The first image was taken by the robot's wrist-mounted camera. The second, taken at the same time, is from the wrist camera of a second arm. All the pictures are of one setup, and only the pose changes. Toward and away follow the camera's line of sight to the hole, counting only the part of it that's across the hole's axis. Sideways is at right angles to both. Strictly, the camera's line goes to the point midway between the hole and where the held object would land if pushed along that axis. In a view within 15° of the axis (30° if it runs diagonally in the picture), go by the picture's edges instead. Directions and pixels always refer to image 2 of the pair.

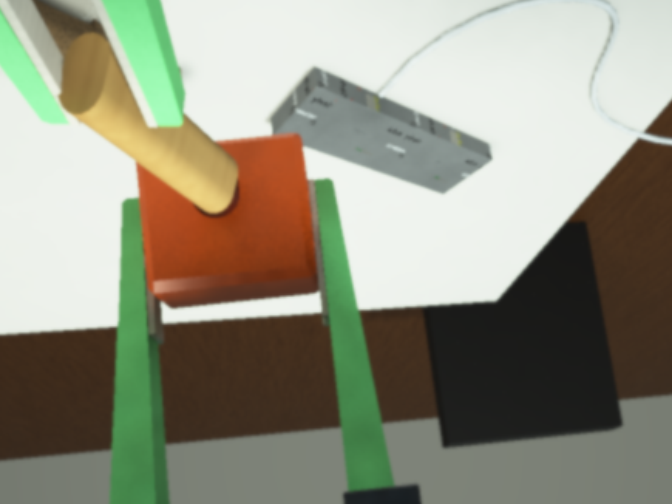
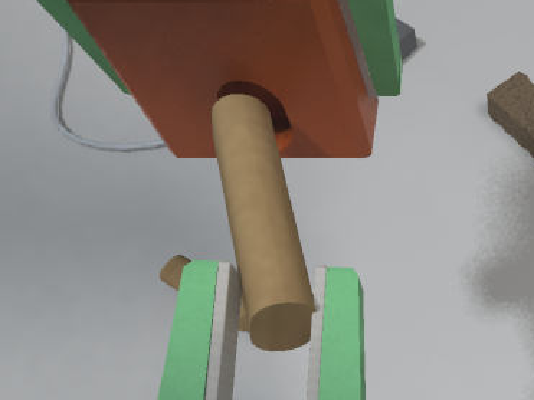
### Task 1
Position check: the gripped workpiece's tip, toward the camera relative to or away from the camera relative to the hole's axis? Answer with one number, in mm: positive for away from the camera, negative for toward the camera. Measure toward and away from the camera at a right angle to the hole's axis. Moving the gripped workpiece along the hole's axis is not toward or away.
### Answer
-0.5
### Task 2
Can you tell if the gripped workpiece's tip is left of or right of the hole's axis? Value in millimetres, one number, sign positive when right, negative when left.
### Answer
-1.9
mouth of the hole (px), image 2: (256, 117)
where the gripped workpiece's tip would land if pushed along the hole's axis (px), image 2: (245, 111)

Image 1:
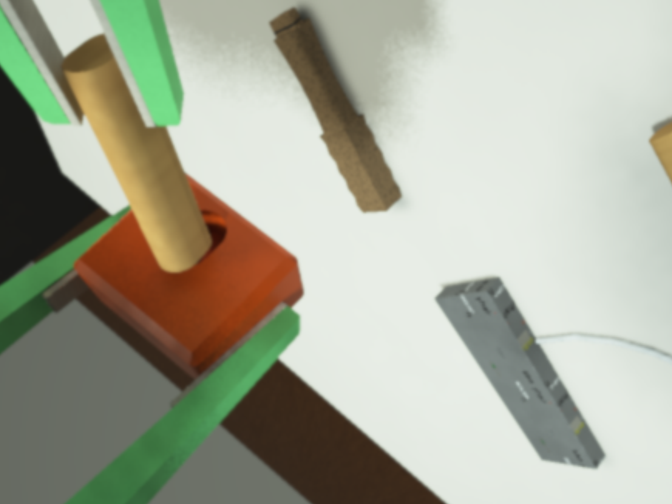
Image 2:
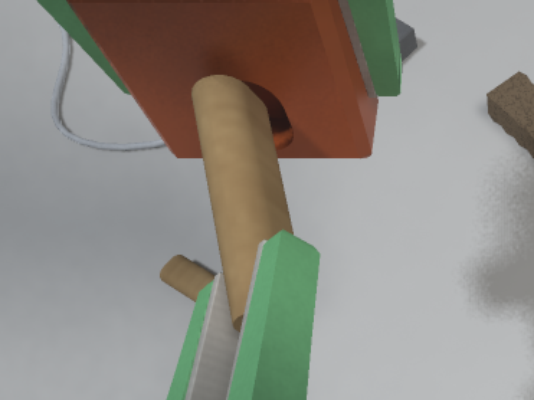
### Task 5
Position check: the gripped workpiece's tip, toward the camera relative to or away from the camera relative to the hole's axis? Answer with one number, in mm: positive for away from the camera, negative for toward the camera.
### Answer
-2.8
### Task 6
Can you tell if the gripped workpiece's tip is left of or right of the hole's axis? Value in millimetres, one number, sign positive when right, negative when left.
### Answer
-4.3
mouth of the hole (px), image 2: (256, 117)
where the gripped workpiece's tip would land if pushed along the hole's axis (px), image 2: (233, 95)

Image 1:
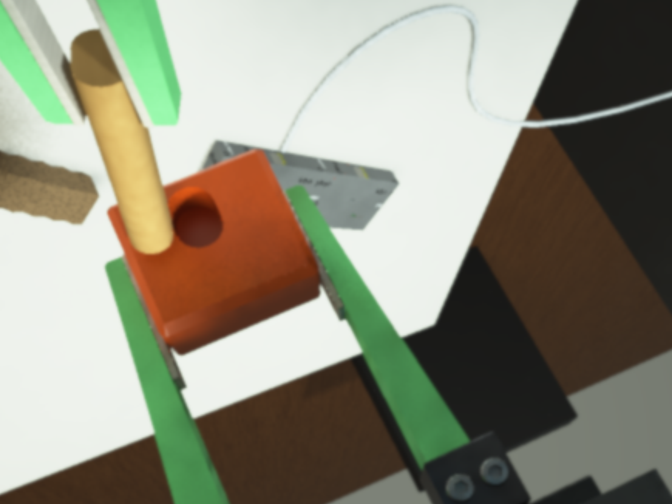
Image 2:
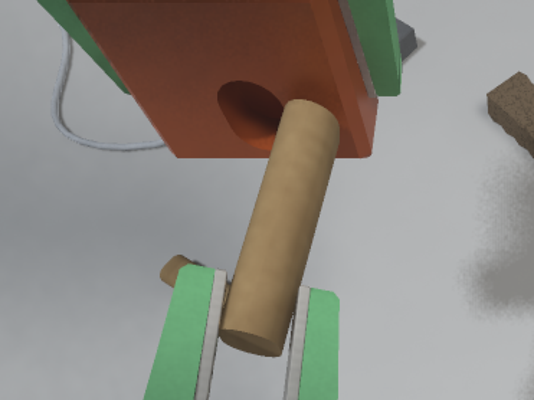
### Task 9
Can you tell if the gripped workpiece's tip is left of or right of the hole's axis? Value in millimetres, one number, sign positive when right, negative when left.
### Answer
9.2
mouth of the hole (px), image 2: (256, 117)
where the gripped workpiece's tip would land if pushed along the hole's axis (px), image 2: (314, 119)

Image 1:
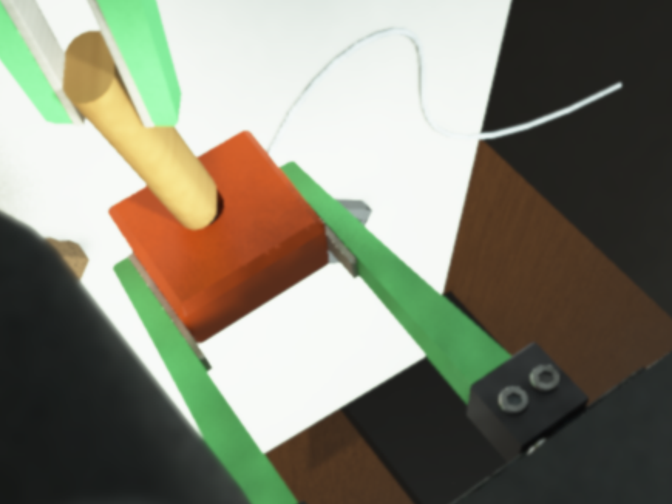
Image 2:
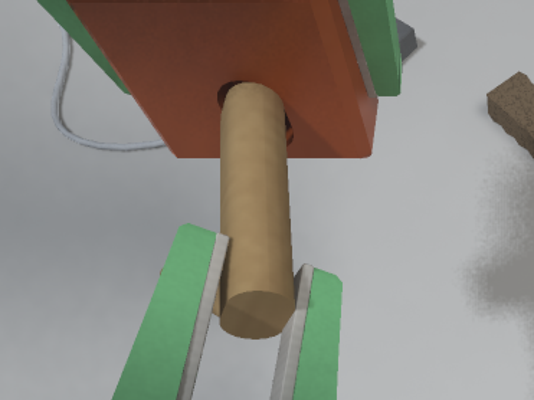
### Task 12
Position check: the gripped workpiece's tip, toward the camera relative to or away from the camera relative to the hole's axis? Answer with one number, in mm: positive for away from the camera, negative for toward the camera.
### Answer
-1.6
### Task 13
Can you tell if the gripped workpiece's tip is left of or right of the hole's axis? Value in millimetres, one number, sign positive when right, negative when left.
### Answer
-0.8
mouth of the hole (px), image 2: (256, 117)
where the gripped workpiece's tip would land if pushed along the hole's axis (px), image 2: (253, 109)

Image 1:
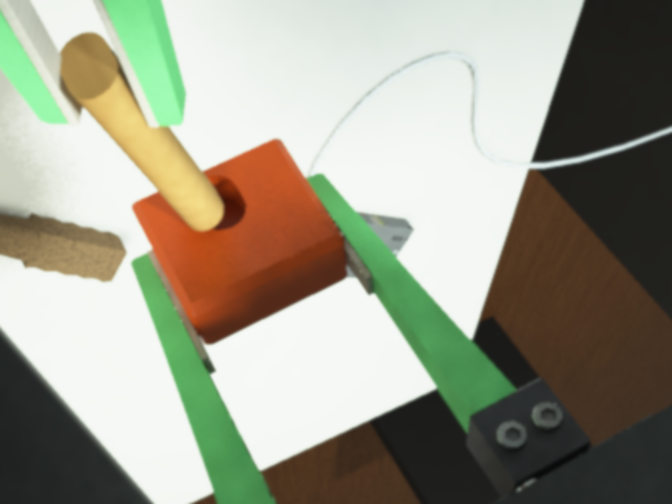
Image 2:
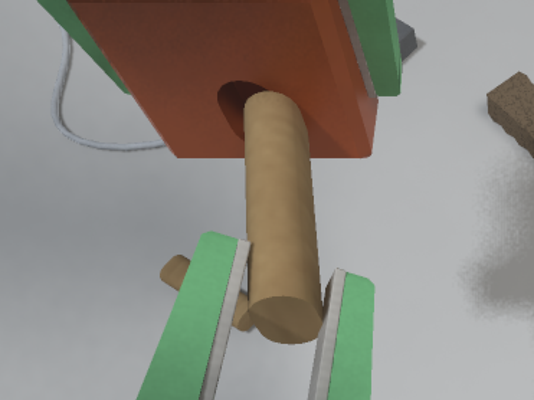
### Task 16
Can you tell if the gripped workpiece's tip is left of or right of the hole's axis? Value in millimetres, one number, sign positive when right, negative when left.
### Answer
3.4
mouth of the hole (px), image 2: (256, 117)
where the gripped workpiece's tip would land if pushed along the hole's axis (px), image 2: (278, 118)
